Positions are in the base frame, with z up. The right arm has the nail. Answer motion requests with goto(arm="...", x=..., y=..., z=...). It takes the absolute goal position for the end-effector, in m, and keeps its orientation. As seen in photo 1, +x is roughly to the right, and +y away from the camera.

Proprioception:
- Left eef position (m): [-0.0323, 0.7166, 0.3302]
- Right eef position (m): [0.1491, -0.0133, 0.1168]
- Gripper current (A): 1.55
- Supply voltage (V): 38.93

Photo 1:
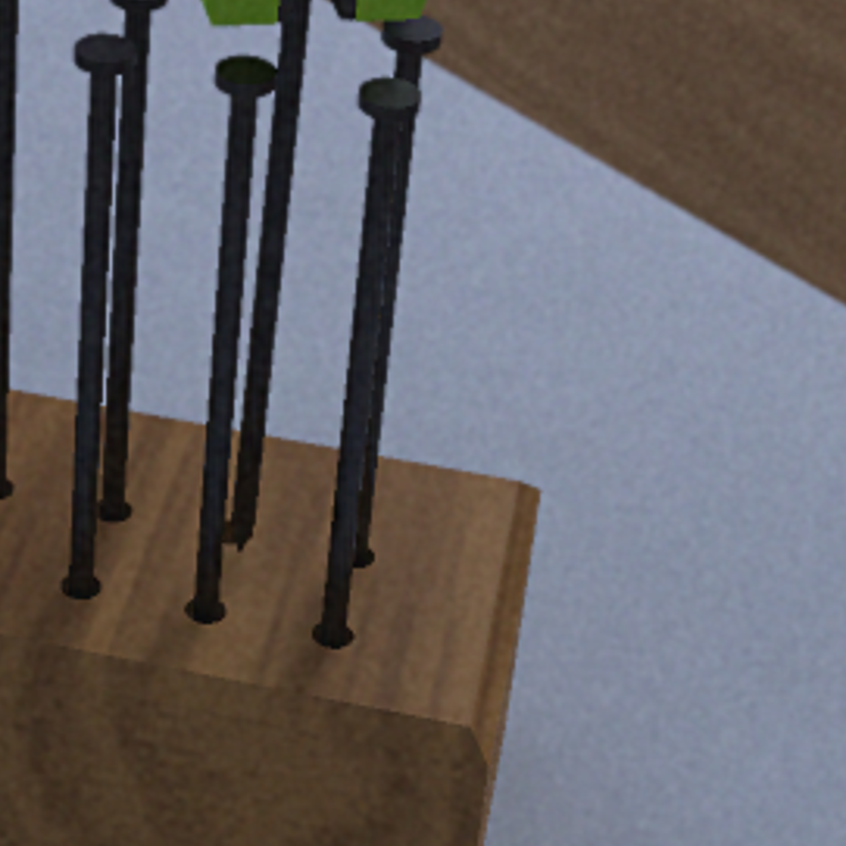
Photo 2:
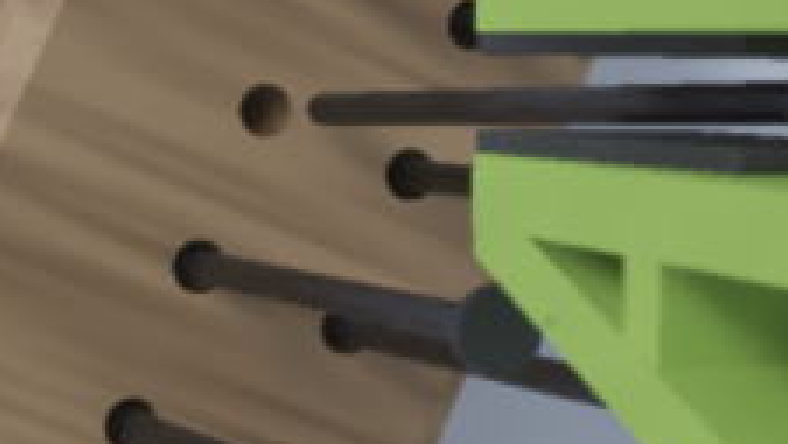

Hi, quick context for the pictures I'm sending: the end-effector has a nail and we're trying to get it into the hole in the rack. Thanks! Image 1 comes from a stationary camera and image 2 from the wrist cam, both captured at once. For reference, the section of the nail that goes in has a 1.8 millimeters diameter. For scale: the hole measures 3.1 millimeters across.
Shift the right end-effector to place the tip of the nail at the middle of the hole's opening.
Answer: goto(arm="right", x=0.1483, y=-0.0110, z=0.1166)
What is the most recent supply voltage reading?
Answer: 38.93 V
